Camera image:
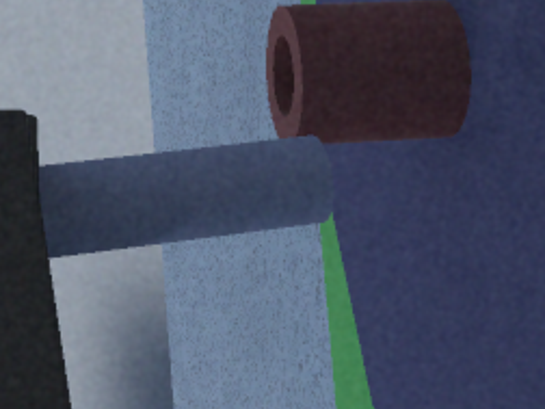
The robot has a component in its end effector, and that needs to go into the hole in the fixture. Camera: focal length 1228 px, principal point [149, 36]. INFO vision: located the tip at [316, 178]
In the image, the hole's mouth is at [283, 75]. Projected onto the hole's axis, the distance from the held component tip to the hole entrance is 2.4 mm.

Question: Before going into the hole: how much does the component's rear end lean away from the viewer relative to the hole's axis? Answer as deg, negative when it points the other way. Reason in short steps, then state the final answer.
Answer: If it were straight, the component would be seen about 74° from end-on
It's seen about 69° from end-on
Its rear end leans 74 - 69 = 5° toward the viewer, so its tip points away from the viewer
Answer: -5
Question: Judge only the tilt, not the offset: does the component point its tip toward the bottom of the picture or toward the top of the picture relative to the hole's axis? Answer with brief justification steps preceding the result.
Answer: Tip at [316, 178]
30 mm back along its center line: [113, 203]
If it were straight, that would be at [109, 191]
The difference has a component of 11.6 px toward the bottom of the picture
At about 7.24 px/mm, that's 11.6 / 7.24 = 1.6 mm
Its rear end leans asin(1.6 / 30) = 3° that way, so its tip points toward the top of the picture
Answer: Up
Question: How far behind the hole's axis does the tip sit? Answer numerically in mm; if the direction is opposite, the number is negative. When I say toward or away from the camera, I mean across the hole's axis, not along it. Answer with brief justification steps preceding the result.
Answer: Tip at [316, 178], hole at [283, 75]
Gap along the axis ≈ 2.4 mm
Pushed straight in, it lands at [332, 178]
Its miss has a component of 42.6 px toward the viewer
Scale that way ≈ 1.74 px/mm
Offset = 42.6 / 1.74 = 24.5 mm
Answer: -24.5
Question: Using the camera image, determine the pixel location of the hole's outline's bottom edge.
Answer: [285, 116]
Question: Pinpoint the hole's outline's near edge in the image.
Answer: [293, 73]
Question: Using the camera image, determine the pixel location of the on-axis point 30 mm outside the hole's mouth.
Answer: [102, 84]
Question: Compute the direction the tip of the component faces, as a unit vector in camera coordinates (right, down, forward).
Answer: [0.97, -0.08, 0.24]
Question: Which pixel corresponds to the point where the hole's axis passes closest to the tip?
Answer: [269, 76]
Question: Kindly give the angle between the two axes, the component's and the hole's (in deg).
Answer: 6
